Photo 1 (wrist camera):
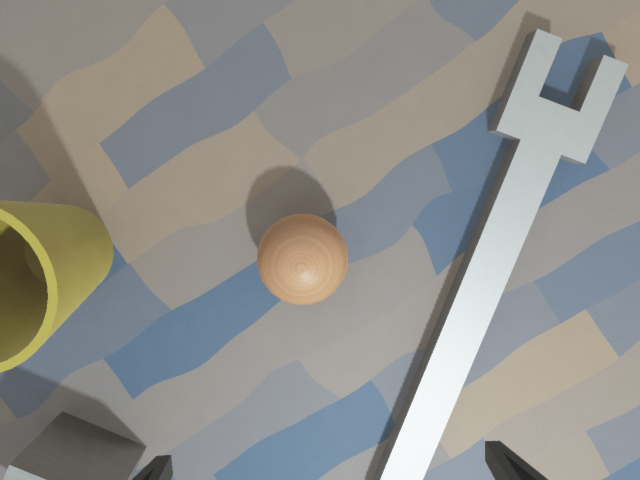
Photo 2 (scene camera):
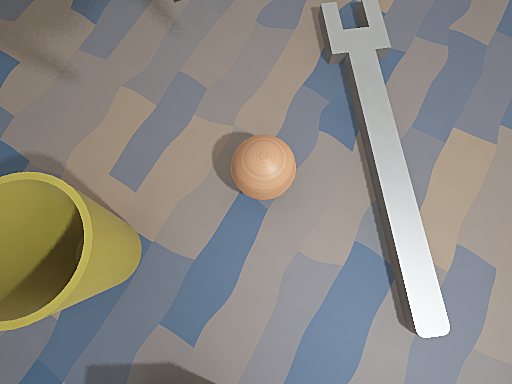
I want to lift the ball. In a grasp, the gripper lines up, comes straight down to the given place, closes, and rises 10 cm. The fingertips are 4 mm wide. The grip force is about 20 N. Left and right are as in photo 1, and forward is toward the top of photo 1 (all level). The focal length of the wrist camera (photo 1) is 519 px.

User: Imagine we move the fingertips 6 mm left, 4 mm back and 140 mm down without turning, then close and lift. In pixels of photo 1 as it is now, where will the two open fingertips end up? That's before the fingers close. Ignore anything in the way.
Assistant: (241, 294) and (372, 288)

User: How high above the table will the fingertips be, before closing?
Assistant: 25 mm

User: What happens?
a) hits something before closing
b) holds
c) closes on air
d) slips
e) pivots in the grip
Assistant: d

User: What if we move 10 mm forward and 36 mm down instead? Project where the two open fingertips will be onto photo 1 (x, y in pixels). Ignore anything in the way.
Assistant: (208, 348) and (442, 338)

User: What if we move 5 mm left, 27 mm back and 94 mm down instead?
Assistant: (230, 385) and (389, 378)

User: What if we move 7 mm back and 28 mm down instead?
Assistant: (204, 423) and (447, 413)

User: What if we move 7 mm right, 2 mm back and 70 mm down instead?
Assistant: (252, 344) and (437, 336)

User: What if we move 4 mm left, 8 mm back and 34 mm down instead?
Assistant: (194, 414) and (427, 404)

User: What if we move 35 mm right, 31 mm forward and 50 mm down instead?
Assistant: (339, 258) and (556, 248)
